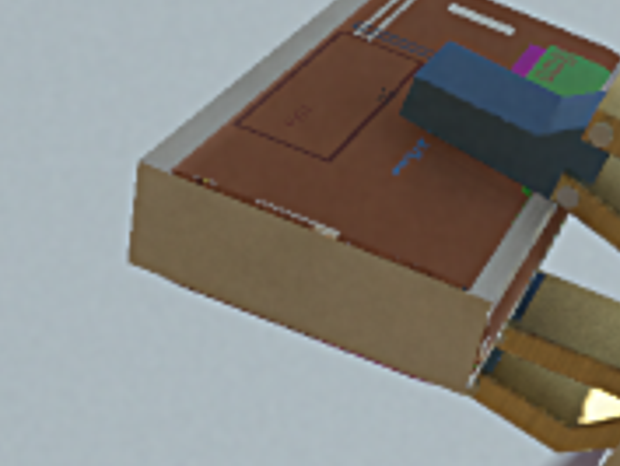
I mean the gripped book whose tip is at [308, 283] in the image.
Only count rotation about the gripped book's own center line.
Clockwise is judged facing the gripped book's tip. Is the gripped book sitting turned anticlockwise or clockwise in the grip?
anticlockwise

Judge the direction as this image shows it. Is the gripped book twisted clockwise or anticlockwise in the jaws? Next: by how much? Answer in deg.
9 degrees anticlockwise

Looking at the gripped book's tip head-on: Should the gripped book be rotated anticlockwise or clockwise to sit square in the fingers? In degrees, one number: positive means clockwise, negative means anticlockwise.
9
